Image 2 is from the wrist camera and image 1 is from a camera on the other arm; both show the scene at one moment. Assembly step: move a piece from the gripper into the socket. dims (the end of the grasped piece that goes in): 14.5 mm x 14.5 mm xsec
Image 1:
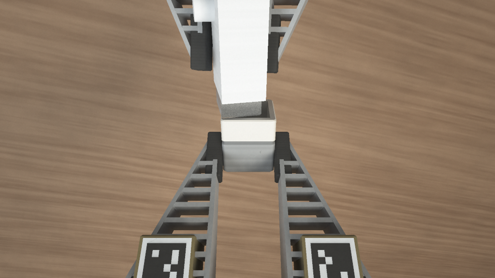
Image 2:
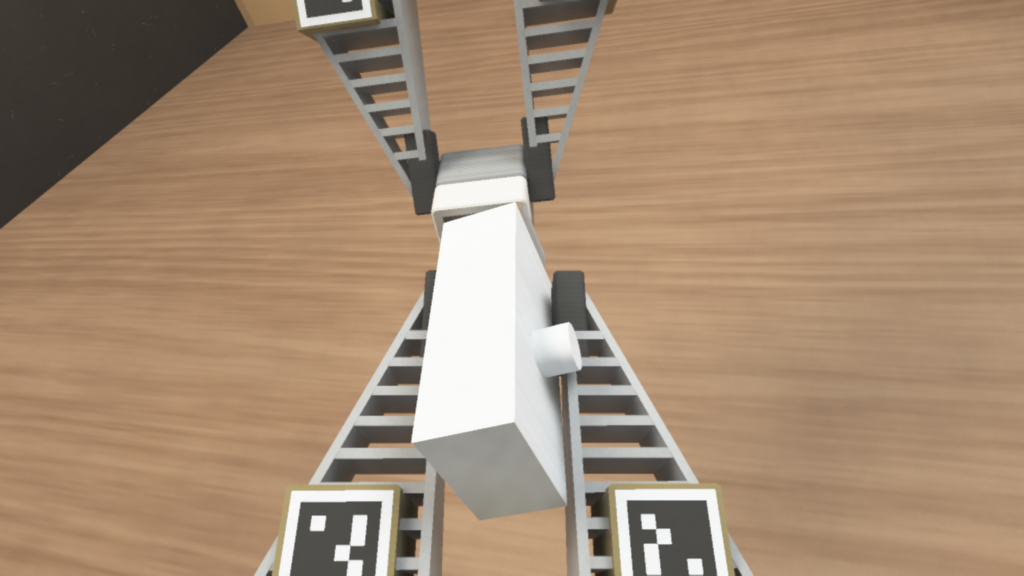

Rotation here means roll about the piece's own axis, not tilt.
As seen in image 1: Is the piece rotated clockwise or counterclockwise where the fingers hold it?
Counterclockwise
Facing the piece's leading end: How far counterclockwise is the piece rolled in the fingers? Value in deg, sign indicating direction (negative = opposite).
-21
